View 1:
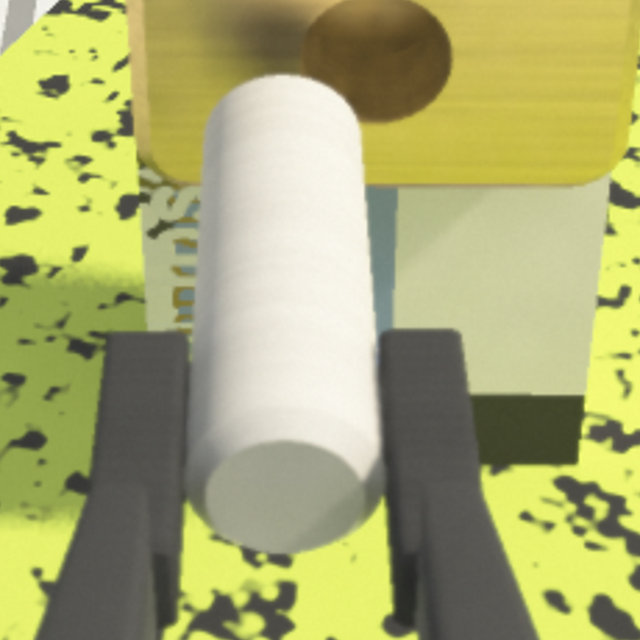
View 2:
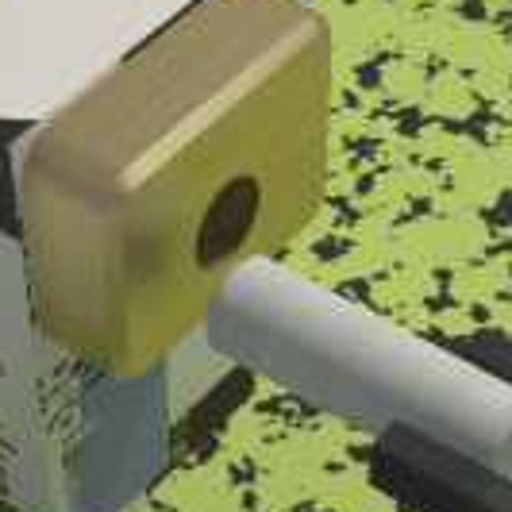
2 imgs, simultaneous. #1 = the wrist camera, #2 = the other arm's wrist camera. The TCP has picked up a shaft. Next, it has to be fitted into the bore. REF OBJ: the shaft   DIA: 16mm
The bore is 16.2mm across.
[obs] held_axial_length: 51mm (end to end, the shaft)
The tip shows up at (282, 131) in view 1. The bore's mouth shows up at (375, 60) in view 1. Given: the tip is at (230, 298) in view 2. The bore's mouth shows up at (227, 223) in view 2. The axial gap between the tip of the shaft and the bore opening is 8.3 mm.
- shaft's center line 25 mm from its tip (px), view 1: (283, 286)
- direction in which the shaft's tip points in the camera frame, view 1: [0.00, -0.52, 0.85]
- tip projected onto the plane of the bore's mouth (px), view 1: (283, 88)
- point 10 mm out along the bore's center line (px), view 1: (379, 112)
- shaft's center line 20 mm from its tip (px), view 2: (337, 356)

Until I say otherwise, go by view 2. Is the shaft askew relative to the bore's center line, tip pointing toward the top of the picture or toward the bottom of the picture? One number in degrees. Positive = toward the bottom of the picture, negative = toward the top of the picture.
1

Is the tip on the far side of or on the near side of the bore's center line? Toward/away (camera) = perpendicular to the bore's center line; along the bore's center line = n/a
near side
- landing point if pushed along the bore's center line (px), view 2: (188, 275)
